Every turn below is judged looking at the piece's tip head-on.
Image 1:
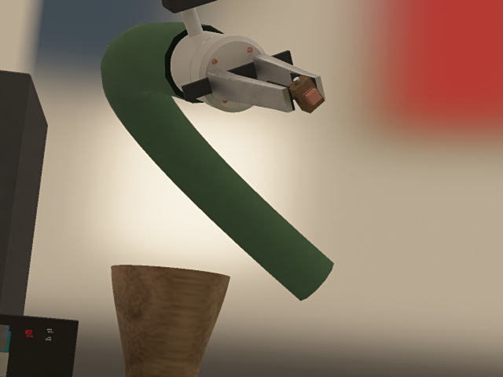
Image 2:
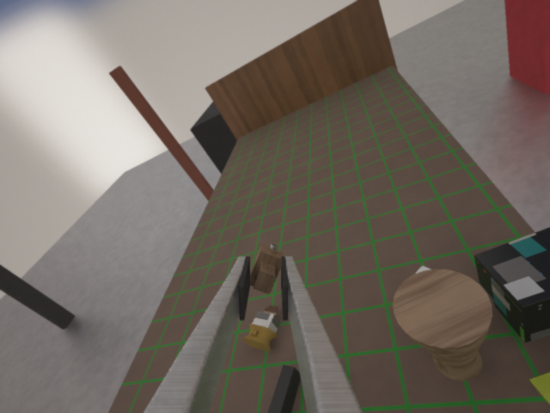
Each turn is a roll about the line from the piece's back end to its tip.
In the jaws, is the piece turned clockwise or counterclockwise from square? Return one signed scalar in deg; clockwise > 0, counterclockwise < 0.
-22
